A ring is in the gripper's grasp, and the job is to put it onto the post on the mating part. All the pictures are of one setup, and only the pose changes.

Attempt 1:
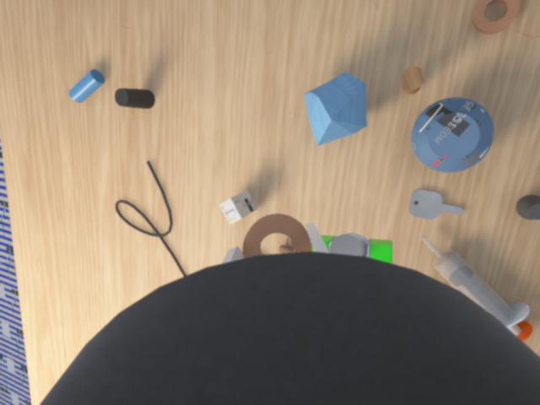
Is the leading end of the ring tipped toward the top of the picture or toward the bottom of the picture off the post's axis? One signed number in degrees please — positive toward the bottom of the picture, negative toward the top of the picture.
-14
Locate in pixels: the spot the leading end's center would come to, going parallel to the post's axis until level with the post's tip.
[281, 246]
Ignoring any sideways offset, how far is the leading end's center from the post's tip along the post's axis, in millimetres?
Can't tell exactly from nearly end-on: about 1 to 18 mm. A side view would help.

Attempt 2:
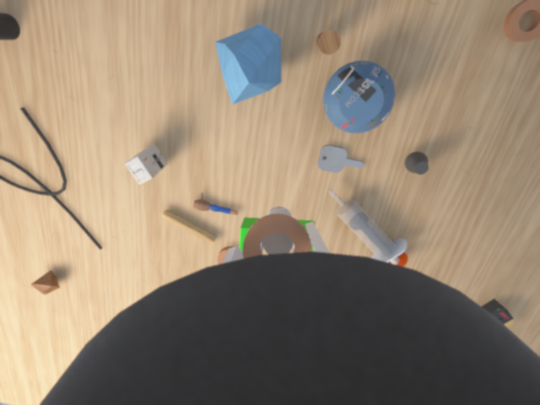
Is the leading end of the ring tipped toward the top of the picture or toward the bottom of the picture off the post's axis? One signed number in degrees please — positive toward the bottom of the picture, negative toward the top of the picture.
0
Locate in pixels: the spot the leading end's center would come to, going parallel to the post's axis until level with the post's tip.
[277, 243]
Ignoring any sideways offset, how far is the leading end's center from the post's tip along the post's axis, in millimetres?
Can't tell exactly from nearly end-on: about 0 to 17 mm. A side view would help.

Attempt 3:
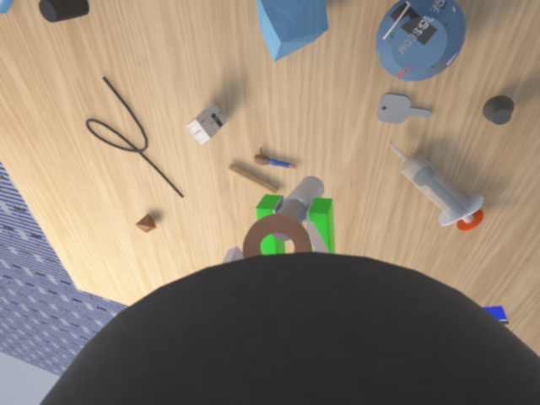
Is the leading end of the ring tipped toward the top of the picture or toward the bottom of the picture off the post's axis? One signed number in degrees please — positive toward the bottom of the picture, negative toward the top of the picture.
13
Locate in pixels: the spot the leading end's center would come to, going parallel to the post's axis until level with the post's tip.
[285, 234]
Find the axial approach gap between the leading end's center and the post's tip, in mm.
13.7 mm
